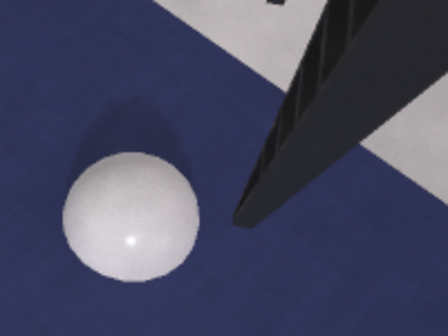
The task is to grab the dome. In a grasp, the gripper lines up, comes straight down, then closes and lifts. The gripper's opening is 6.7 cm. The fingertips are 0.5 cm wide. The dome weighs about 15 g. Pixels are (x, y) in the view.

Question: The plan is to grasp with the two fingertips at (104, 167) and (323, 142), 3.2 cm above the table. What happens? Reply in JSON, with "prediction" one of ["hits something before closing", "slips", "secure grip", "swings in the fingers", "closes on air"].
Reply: {"prediction": "closes on air"}
